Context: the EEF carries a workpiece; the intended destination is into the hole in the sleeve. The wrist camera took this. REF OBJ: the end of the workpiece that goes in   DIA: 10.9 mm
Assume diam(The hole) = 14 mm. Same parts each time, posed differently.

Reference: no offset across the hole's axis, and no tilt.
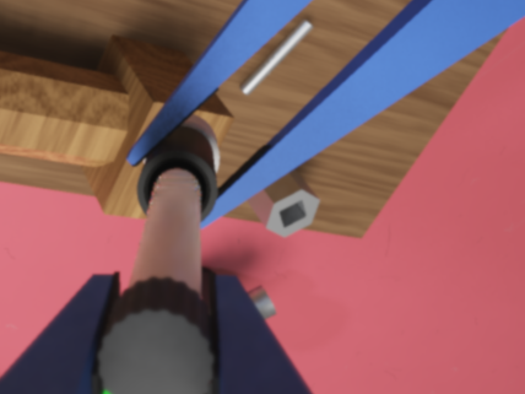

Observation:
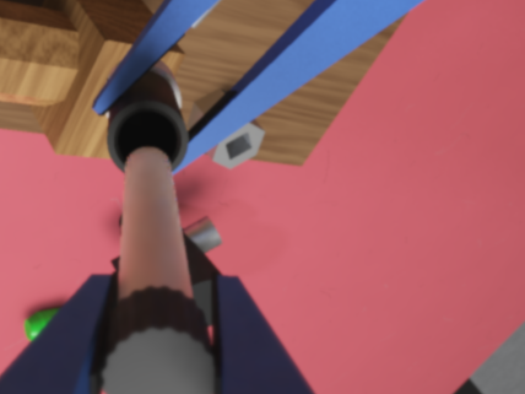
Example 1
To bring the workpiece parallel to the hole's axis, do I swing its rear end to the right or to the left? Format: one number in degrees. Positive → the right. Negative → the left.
+1.0
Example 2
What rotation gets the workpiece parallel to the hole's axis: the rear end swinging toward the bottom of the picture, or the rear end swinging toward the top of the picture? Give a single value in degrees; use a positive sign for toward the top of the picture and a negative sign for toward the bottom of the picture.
-1.2
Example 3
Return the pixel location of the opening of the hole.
[147, 141]

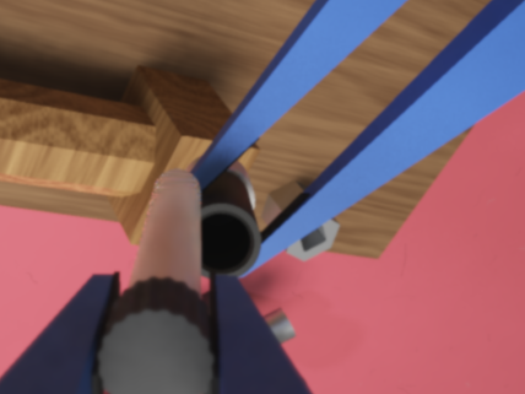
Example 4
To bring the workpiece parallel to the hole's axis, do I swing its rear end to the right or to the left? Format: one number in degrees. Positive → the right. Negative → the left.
0.0
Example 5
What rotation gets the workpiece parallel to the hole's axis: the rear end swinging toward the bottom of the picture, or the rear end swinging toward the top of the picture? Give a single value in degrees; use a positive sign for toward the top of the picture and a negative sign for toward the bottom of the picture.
0.0
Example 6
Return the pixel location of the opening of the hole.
[221, 242]

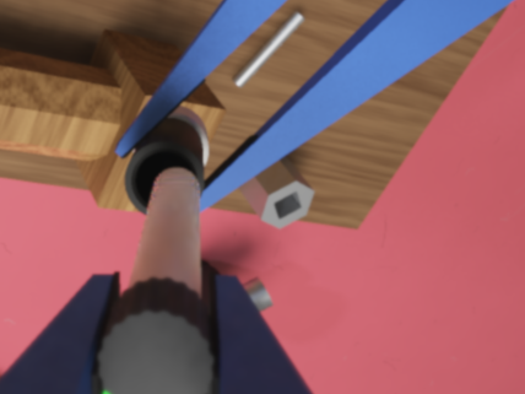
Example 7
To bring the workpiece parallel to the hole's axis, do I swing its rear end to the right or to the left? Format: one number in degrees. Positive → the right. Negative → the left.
-0.1
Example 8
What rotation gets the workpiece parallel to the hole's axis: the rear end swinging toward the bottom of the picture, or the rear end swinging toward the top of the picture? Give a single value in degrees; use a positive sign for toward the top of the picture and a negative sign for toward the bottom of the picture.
-0.1
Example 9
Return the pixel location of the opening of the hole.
[164, 181]

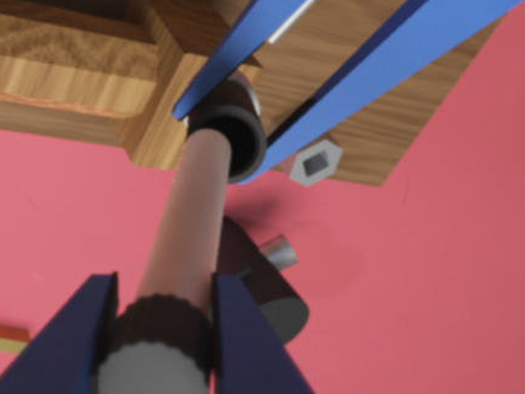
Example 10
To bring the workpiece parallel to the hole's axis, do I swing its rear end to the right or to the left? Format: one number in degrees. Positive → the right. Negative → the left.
+4.2
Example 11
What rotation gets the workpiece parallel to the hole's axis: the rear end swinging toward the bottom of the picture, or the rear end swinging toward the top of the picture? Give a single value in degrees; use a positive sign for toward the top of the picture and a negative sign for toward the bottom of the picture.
+4.0
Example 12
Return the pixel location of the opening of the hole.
[226, 145]
